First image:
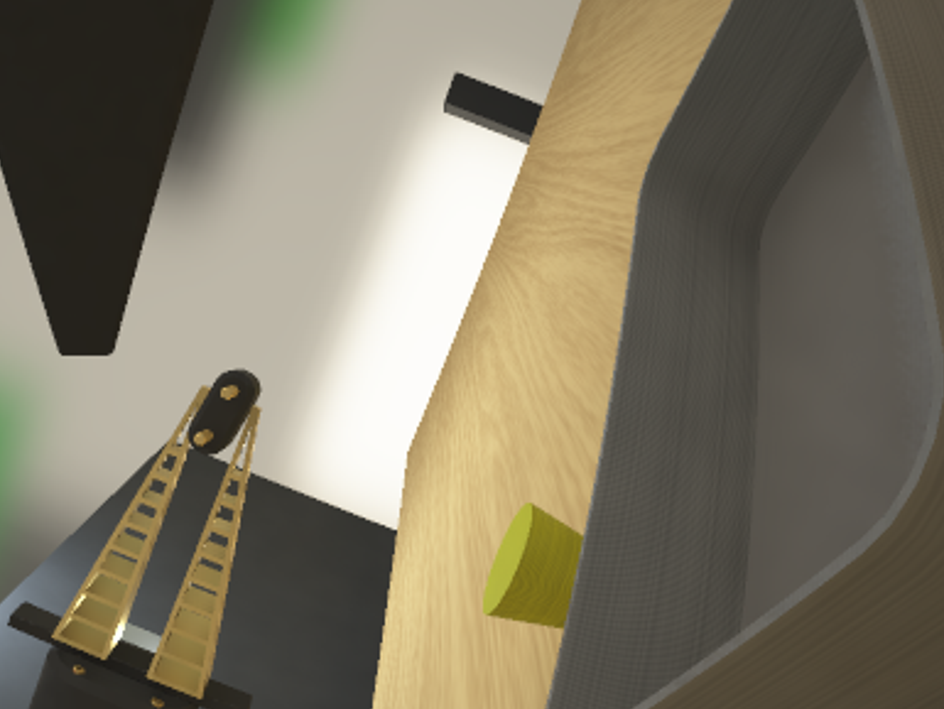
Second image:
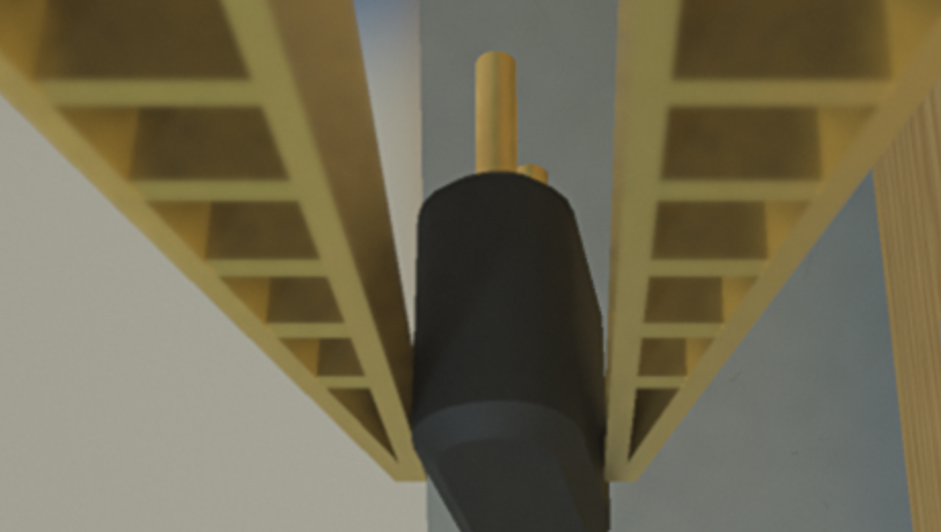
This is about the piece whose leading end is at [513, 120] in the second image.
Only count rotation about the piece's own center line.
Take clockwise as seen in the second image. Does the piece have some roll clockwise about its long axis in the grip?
No
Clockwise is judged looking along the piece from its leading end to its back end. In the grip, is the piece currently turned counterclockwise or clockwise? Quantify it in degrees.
Clockwise, 9°
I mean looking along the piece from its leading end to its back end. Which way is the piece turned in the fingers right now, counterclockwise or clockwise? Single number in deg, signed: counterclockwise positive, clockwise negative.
-9
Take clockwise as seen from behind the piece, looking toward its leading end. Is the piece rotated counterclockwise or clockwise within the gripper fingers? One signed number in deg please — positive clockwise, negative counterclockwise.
-9
